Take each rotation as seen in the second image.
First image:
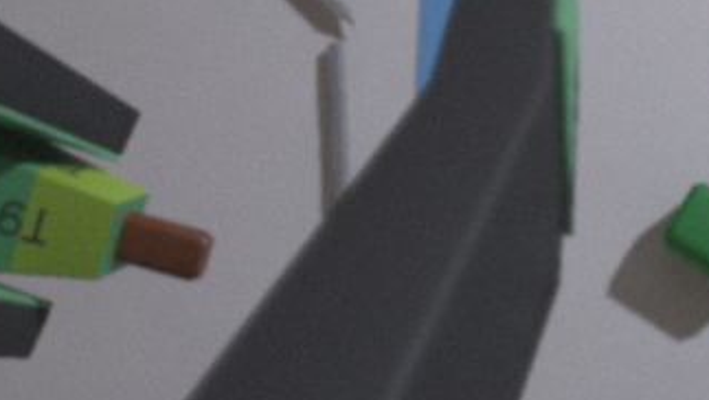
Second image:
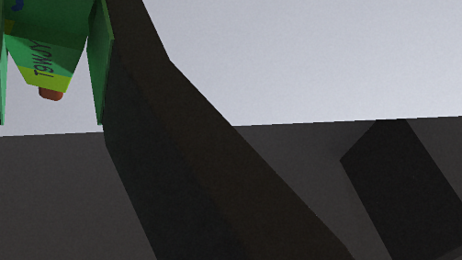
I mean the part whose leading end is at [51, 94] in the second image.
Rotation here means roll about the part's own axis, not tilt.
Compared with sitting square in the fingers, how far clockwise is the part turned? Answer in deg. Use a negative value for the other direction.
17

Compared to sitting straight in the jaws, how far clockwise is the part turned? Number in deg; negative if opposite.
17
